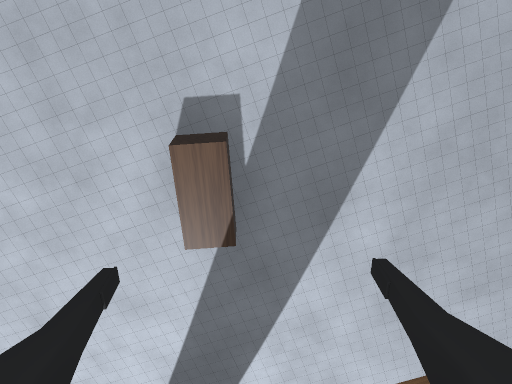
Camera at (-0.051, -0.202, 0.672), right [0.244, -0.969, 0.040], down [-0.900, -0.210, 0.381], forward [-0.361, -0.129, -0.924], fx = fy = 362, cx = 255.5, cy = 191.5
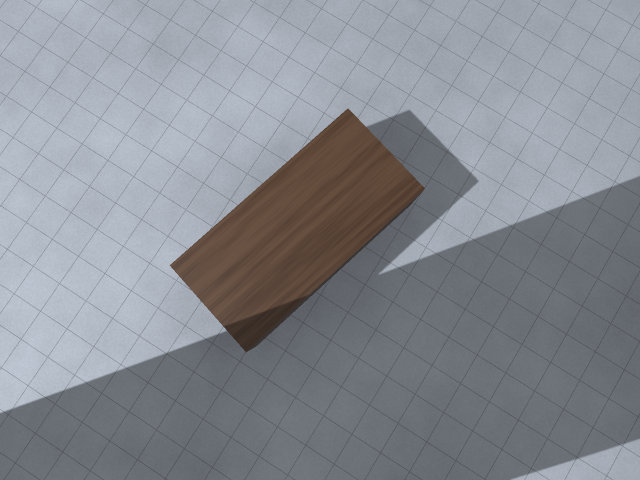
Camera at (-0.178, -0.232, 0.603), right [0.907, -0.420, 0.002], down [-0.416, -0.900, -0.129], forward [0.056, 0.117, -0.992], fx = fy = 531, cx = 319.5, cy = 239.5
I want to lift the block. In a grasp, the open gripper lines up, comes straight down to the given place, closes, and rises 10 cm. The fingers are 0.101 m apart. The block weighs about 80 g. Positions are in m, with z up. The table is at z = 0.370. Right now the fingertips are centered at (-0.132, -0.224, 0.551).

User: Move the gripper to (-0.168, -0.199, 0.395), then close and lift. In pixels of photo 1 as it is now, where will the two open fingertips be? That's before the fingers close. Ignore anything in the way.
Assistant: (141, 192) and (264, 189)

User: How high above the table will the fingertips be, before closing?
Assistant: 0.025 m

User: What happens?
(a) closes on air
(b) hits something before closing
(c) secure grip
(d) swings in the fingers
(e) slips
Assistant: c
